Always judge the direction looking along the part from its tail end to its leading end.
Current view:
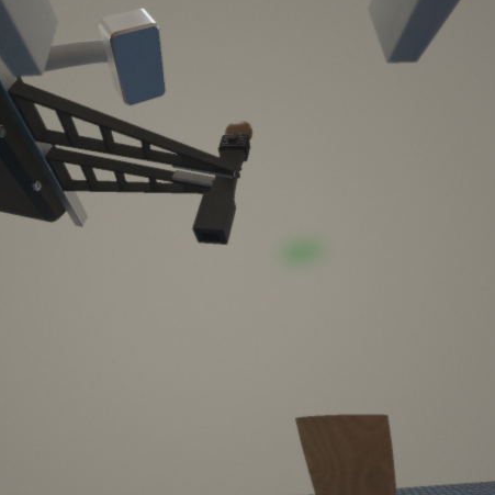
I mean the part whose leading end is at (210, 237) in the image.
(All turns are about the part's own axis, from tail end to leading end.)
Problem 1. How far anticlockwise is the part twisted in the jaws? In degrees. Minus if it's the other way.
-14
